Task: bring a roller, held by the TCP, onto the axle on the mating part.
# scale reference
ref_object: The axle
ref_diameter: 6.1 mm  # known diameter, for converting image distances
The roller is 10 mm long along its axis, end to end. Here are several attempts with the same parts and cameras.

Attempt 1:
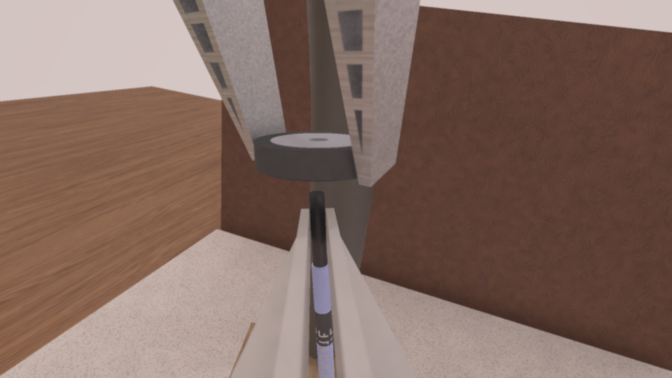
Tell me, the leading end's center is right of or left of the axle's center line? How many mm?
Right, 1.4 mm
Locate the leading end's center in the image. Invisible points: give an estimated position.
(318, 166)

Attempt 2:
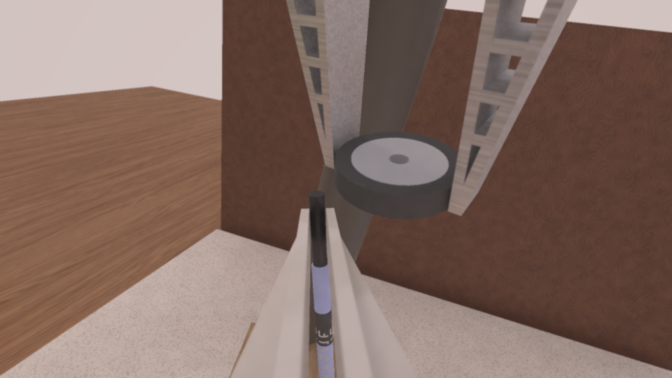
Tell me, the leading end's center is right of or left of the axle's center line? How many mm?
Right, 29.8 mm
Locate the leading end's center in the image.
(396, 182)

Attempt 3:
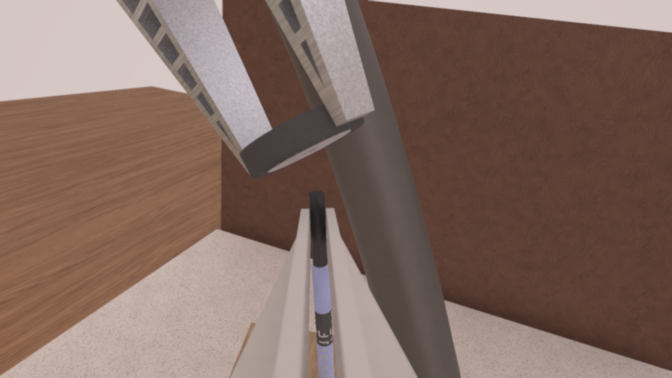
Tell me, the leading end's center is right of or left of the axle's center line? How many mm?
Left, 1.5 mm
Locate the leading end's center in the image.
(309, 151)

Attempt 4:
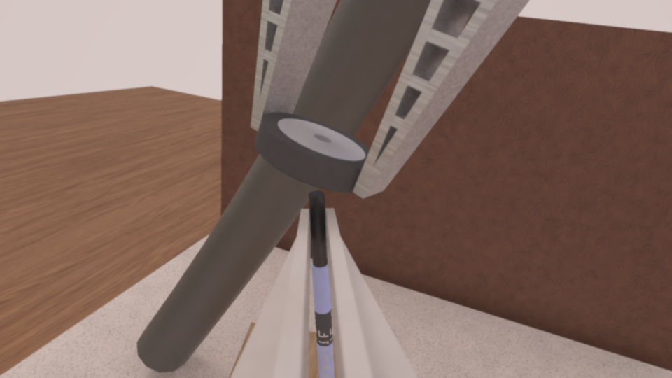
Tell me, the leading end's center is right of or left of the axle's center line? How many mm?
Left, 0.3 mm
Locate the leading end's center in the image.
(313, 161)

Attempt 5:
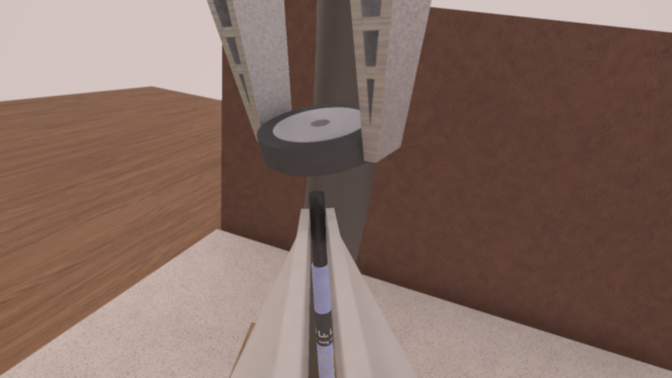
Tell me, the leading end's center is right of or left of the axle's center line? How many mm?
Right, 3.7 mm
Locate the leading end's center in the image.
(324, 148)

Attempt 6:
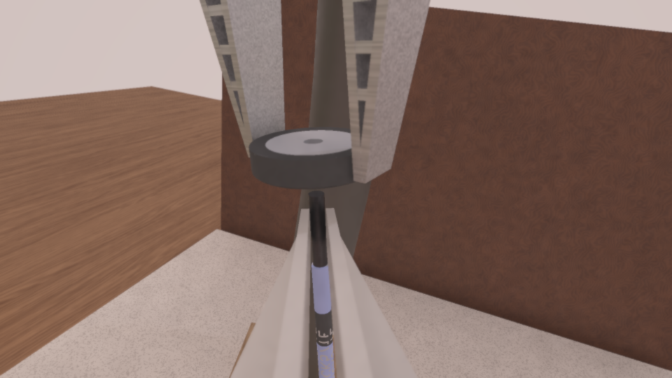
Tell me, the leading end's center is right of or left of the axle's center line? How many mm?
0.0 mm
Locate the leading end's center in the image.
(314, 166)

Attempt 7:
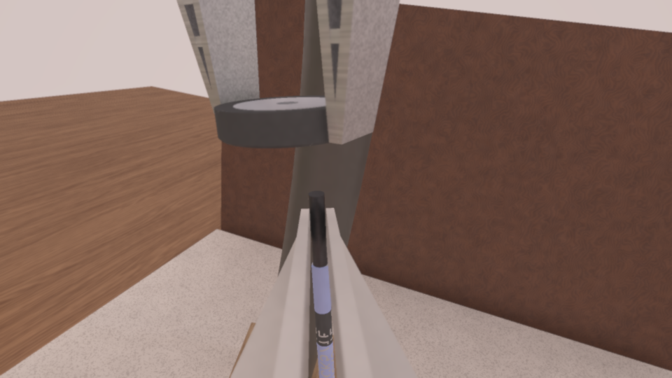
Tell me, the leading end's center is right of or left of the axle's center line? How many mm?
Left, 7.8 mm
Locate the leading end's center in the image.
(289, 132)

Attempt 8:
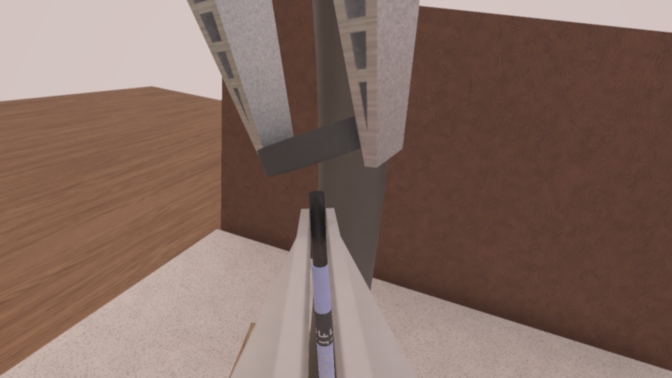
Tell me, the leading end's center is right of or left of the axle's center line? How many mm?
Right, 4.8 mm
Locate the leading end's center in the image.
(327, 156)
